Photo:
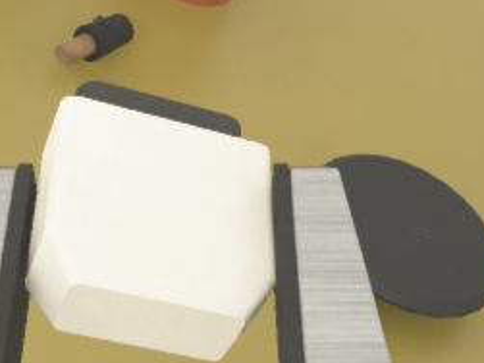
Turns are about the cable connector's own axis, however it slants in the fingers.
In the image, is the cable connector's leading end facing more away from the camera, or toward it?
Away

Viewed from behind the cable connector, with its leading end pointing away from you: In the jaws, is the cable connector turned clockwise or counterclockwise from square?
Clockwise
